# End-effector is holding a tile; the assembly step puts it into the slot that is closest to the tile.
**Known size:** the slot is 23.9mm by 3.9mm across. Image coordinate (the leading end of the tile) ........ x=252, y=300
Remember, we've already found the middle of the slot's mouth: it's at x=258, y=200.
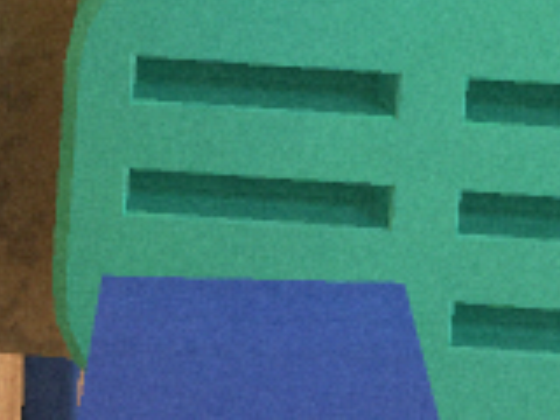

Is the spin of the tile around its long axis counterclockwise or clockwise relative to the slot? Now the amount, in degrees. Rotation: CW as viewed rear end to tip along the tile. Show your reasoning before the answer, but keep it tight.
Across its tip, its midline runs from x=102, y=296 to x=404, y=304
Matched to the slot, that would run from x=102, y=287 to x=403, y=313
So it's rolled about 4° counterclockwise
Answer: 4° counterclockwise
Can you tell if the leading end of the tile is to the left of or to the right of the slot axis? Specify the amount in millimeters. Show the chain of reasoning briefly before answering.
Tip at x=252, y=300, slot at x=258, y=200
Gap along the axis ≈ 17.9 mm
Pushed straight in, it lands at x=240, y=198
Its miss has a component of 17.1 px left
Scale that way ≈ 10.99 px/mm
Offset = 17.1 / 10.99 = 1.6 mm
Answer: 1.6 mm left
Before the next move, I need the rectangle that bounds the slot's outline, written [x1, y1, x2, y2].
[125, 170, 391, 230]
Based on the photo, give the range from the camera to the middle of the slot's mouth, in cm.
13.9 cm
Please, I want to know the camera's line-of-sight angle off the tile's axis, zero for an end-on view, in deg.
27
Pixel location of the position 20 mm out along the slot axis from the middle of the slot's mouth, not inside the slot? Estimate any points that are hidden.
x=274, y=316
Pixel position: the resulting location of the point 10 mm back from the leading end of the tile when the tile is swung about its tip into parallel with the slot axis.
x=260, y=373
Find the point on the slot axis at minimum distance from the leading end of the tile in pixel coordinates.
x=272, y=302
